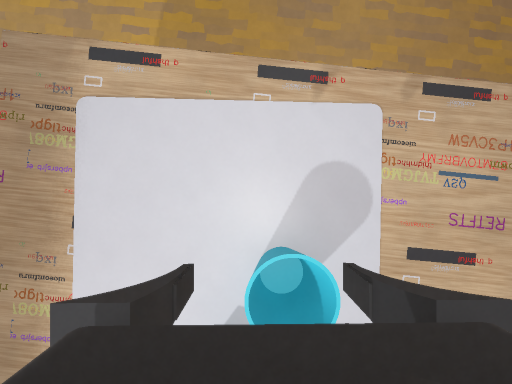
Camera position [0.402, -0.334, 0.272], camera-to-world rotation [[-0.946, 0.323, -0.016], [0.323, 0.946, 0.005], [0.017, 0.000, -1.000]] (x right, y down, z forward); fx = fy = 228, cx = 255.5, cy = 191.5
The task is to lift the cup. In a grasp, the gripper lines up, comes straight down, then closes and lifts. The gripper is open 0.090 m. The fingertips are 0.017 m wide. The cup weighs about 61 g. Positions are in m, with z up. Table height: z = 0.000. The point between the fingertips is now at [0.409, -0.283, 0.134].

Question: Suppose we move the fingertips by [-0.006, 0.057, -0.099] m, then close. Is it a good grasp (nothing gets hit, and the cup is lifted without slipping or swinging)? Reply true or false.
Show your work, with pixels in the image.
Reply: Open fingertips: [241, 291] and [328, 291]
Their height above the table: 0.035 m
Way in: clear.
The fingers overlap it by 0.042 m from their tips.
Width at the pads: 0.078 m
Once gripped, the pads press on it head-on.
Weight: about 61 g
Center of mass: [285, 282], 0.009 m horizontally from the middle of where it's gripped
The pads can hold that.
Answer: true
